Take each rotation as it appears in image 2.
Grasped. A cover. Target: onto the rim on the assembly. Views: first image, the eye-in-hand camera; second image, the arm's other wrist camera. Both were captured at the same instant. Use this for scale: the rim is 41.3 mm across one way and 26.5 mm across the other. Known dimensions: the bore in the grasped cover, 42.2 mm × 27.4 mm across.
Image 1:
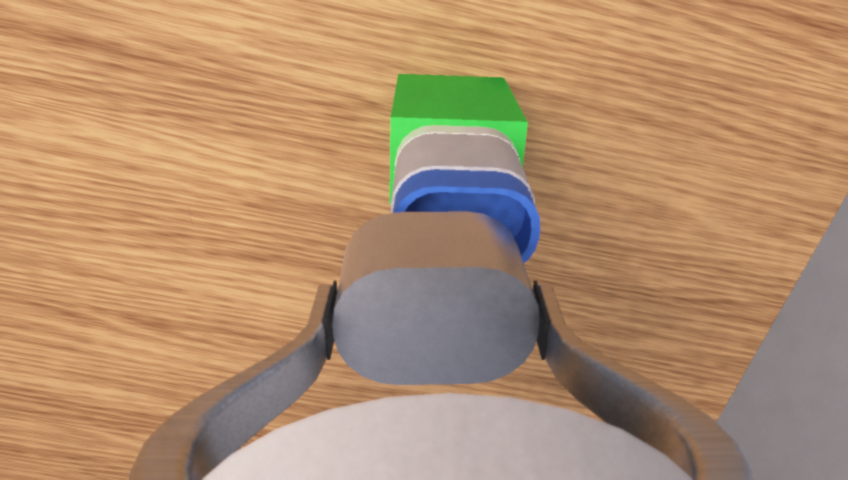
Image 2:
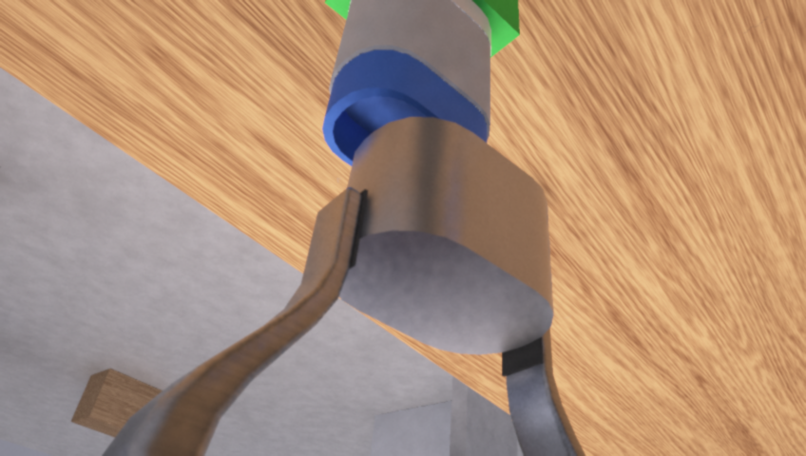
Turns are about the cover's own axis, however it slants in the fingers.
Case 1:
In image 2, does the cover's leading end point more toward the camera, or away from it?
away
